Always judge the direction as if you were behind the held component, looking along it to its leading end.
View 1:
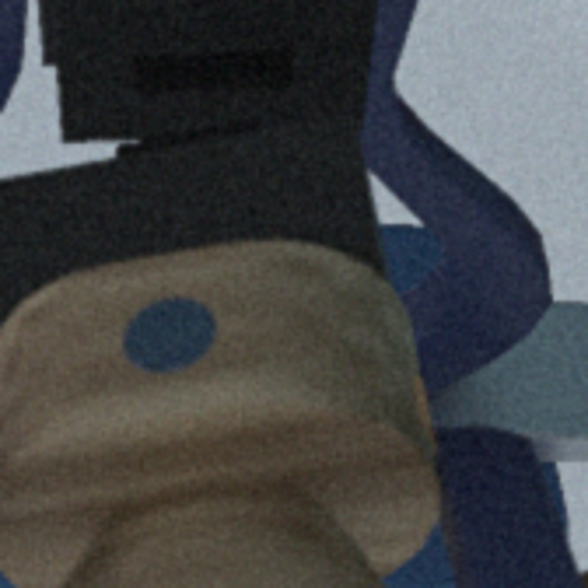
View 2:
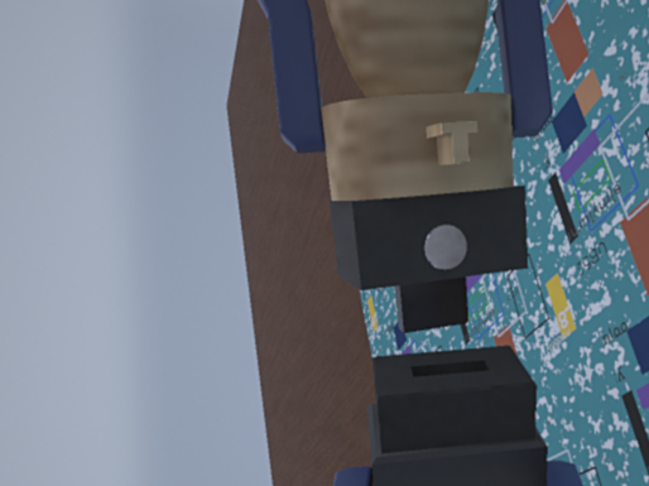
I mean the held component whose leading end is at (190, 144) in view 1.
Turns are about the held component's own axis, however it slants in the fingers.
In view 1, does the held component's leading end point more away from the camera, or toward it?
away
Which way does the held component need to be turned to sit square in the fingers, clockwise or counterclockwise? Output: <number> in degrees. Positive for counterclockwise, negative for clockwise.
-12
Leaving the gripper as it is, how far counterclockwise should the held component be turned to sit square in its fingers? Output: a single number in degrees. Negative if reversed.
-12
